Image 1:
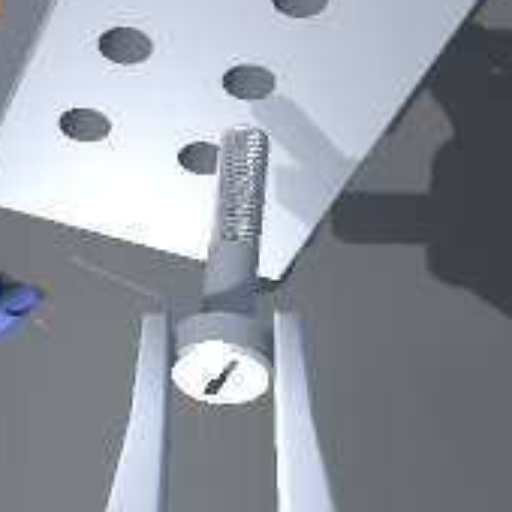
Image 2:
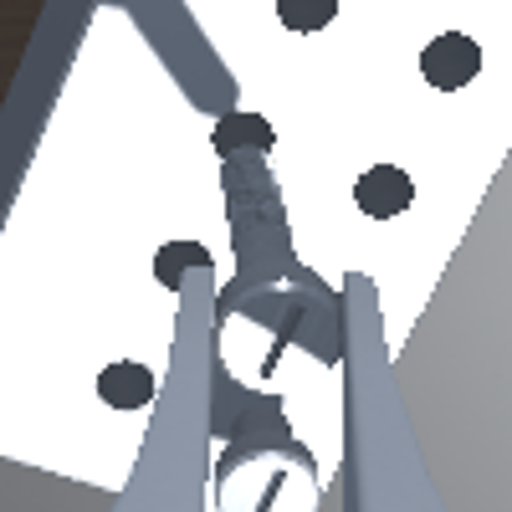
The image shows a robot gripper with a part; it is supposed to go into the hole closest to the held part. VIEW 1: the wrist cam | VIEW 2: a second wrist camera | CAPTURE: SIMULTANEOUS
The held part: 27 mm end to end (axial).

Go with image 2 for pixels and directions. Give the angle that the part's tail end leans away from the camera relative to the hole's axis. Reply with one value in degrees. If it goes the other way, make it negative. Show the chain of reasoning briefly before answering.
Leading end at (248, 171)
20 mm back along its center line: (271, 291)
If it were straight, that would be at (260, 291)
The difference has a component of 0.8 px away from the camera
At about 11.73 px/mm, that's 0.8 / 11.73 = 0.1 mm
Its tail end leans asin(0.1 / 20) = 0° that way
Final answer: 0
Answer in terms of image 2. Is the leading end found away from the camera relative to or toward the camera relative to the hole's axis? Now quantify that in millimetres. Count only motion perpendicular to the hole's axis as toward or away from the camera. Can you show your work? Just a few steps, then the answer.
Image 2: leading end at (248, 171), hole at (243, 138)
Image 1: leading end at (245, 140), hole at (249, 82)
Let g be the gap along the axis, d the offset away from image 2's camera, and s the offset to the right in image 2
s ≈ 0.2 mm
In image 2 it looks 2.7 mm out along the axis: 0.43 g + 0.9 d = 2.7
In image 1 it looks 5.7 mm out along the axis: 0.74 g - 0.66 d + 0.1 s = 5.7
Solving: g = 7.3 mm, d = -0.5 mm
Final answer: 0.5 mm toward
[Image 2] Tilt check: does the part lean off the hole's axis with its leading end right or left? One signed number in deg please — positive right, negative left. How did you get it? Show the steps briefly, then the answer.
Leading end at (248, 171)
20 mm back along its center line: (271, 291)
If it were straight, that would be at (260, 291)
The difference has a component of 10.4 px right
At about 13.53 px/mm, that's 10.4 / 13.53 = 0.8 mm
Its tail end leans asin(0.8 / 20) = 2° that way, so its leading end points left
Final answer: -2
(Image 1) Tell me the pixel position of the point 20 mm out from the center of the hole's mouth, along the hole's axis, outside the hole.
(240, 241)
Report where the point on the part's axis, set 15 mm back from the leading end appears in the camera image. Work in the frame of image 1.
(232, 263)
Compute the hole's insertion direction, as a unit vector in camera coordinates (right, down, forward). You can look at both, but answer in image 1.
[0.05, -0.72, 0.69]
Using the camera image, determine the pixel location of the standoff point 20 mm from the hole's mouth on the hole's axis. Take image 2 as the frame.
(254, 251)
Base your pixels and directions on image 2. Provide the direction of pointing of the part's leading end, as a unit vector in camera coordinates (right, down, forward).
[-0.15, -0.52, 0.84]
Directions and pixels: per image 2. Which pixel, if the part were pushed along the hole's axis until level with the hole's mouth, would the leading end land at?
(244, 133)
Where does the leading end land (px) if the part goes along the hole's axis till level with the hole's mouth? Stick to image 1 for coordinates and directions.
(247, 85)
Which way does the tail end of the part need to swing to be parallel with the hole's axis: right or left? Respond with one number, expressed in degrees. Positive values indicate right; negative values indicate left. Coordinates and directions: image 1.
2
